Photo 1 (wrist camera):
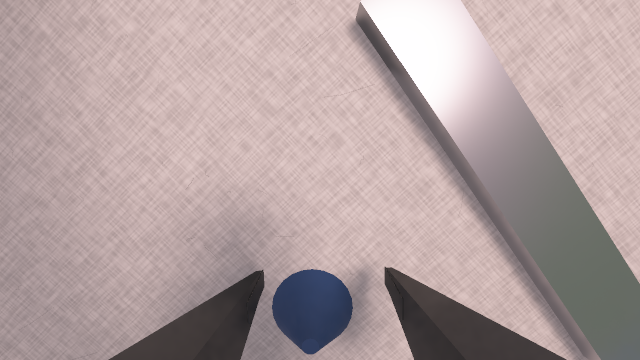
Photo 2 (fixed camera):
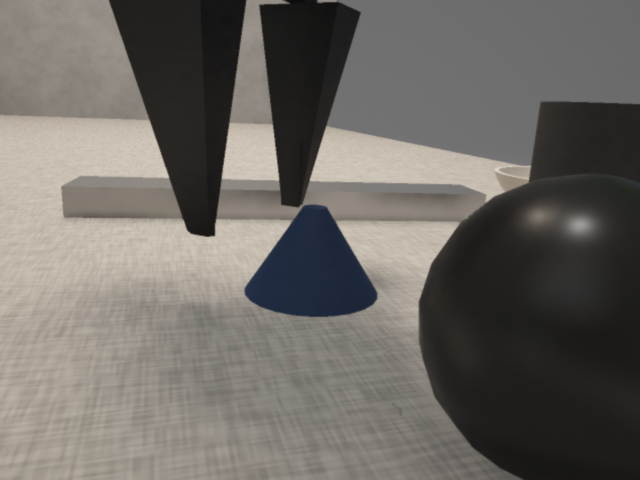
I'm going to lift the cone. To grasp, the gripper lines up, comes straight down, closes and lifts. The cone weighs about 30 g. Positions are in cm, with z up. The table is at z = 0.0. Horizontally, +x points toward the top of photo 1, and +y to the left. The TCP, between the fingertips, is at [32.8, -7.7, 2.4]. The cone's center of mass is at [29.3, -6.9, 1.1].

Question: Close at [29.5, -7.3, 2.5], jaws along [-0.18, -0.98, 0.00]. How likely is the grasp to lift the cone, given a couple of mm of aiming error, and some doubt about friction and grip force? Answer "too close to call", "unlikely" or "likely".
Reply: too close to call
